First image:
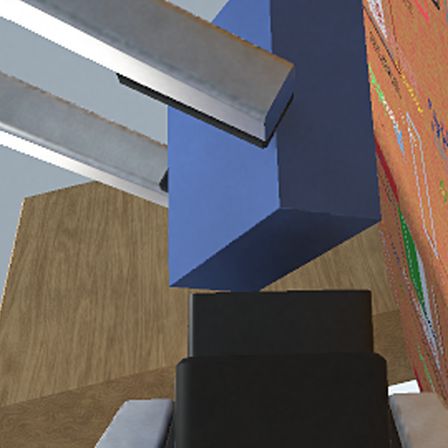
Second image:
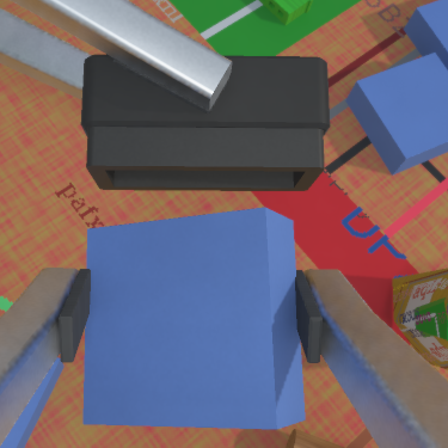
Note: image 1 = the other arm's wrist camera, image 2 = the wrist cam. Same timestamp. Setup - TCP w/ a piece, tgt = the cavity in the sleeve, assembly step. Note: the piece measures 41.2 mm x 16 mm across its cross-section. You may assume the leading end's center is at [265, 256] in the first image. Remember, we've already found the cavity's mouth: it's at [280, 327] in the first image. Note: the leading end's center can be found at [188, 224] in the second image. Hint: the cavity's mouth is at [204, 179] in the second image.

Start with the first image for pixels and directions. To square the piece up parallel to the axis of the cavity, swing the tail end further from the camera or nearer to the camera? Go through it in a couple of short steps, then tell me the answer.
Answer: Leading end at [265, 256]
30 mm back along its center line: [257, 82]
If it were straight, that would be at [262, 79]
The difference has a component of 2.3 px further from the camera
At about 2.71 px/mm, that's 2.3 / 2.71 = 0.8 mm
Its tail end leans asin(0.8 / 30) = 2° that way, so its leading end points nearer to the camera
=> Nearer
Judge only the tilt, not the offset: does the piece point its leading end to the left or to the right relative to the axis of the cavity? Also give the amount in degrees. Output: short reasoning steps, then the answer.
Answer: Leading end at [265, 256]
30 mm back along its center line: [257, 82]
If it were straight, that would be at [262, 79]
The difference has a component of 4.8 px to the left
At about 6.1 px/mm, that's 4.8 / 6.1 = 0.8 mm
Its tail end leans asin(0.8 / 30) = 2° that way, so its leading end points to the right
=> Right, 2 degrees
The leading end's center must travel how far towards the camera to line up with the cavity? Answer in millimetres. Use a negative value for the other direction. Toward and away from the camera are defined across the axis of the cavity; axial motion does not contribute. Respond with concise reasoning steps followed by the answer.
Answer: The first image: leading end at [265, 256], cavity at [280, 327]
The second image: leading end at [188, 224], cavity at [204, 179]
Let g be the gap along the axis, d the offset away from the first image's camera, and s the offset to the right in the first image
s ≈ -2.1 mm
In the first image it looks 10.8 mm out along the axis: 0.98 g - 0.19 d = 10.8
In the second image it looks -3.3 mm across the axis (right is positive): 1.0 d - 0.01 s = -3.3
Solving: g = 10.4 mm, d = -3.3 mm
=> -3.3
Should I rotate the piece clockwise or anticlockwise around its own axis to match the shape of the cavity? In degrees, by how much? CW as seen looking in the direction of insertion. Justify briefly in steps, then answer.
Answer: Across its leading end, its midline runs from [217, 252] to [310, 261]
Matched to the cavity, that would run from [213, 259] to [317, 254]
So it's rolled about 27° anticlockwise
=> Clockwise, 27 degrees
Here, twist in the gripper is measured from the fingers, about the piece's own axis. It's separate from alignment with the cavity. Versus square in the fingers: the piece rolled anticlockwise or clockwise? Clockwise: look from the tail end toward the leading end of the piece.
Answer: Anticlockwise
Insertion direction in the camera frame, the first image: [0.03, 0.95, -0.30]
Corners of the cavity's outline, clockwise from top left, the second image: [104, 169], [305, 171], [293, 188], [113, 186]
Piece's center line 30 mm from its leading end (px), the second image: [191, 371]
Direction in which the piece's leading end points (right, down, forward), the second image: [-0.03, -0.96, 0.27]
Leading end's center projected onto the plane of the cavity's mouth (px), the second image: [189, 177]
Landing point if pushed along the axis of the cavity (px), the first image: [266, 323]
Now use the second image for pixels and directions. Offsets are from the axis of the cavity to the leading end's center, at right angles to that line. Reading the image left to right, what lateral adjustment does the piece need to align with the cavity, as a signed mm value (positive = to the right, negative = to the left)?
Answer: +3.4 mm
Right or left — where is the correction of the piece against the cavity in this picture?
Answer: Right
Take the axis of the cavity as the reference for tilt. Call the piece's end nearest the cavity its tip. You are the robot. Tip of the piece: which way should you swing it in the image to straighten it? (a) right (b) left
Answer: a
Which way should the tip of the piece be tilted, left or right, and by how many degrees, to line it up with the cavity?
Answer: Right, 2 degrees
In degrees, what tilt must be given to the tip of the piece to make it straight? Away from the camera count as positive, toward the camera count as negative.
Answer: -2°
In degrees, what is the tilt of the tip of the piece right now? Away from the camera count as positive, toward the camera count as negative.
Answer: +2°
